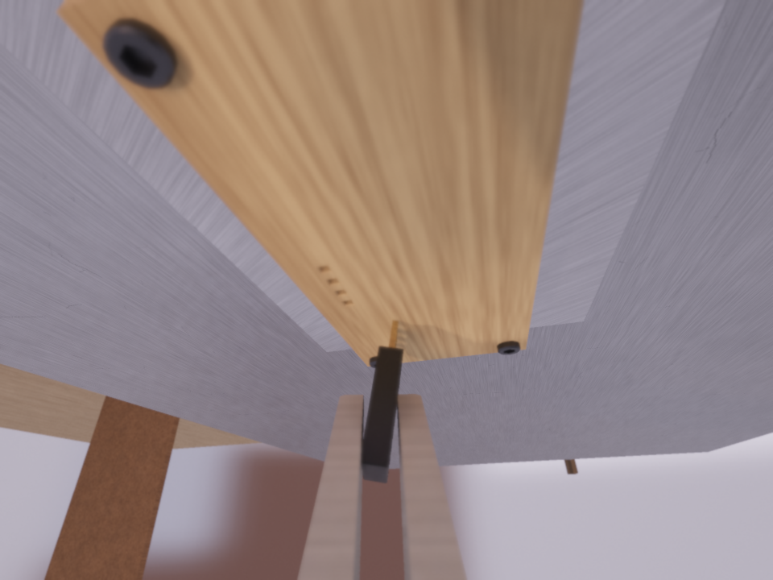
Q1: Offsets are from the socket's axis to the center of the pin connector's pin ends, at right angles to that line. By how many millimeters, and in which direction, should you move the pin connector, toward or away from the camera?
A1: 24.9 mm toward the camera
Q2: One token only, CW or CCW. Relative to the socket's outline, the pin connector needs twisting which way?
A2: CCW
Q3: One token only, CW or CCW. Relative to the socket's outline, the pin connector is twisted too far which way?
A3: CW
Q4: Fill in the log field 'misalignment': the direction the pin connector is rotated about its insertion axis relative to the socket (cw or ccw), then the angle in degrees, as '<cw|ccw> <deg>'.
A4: cw 15
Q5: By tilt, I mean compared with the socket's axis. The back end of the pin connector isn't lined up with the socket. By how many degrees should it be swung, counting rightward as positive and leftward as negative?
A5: +10°
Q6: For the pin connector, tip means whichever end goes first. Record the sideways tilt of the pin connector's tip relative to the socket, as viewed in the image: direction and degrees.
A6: Right, 10°
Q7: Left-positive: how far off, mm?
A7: -14.1 mm
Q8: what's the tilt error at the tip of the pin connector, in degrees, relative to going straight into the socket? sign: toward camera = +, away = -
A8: -4°
